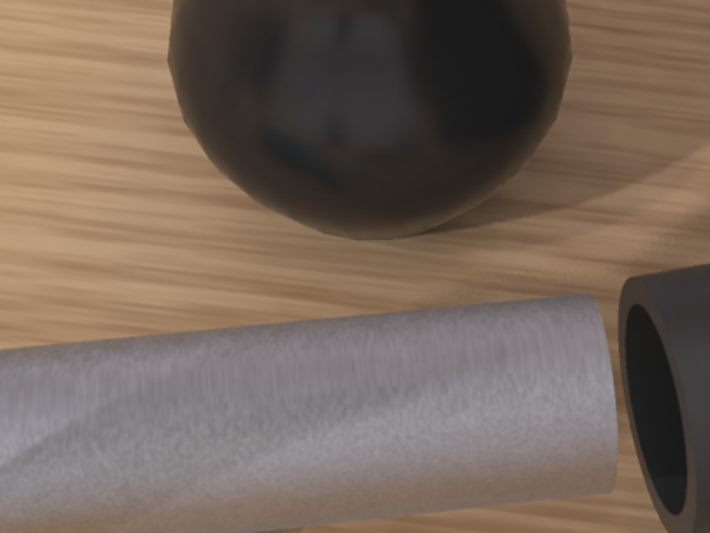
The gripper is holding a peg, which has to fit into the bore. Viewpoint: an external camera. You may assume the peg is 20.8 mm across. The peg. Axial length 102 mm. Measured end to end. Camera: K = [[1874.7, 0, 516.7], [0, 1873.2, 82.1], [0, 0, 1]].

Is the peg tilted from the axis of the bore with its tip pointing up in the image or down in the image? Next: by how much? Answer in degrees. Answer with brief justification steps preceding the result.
Tip at [598, 392]
50 mm back along its center line: [112, 442]
If it were straight, that would be at [115, 482]
The difference has a component of 40.5 px up in the image
At about 10.08 px/mm, that's 40.5 / 10.08 = 4.0 mm
Its rear end leans asin(4.0 / 50) = 5° that way, so its tip points down in the image
So: down, 5°
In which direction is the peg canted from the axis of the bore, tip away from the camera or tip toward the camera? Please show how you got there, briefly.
If it were straight, the peg would be seen about 79° from end-on
It's seen about 81° from end-on
Its rear end leans 81 - 79 = 2° away from the camera, so its tip points toward the camera
So: toward
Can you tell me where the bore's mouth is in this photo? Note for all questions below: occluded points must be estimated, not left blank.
[654, 408]
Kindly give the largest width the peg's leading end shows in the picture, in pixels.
201 px
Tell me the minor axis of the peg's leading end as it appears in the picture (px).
30 px
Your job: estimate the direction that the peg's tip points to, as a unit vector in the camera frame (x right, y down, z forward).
[0.99, -0.08, 0.12]
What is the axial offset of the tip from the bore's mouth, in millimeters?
5.8 mm
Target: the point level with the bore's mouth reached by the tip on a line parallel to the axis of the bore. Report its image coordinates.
[652, 382]
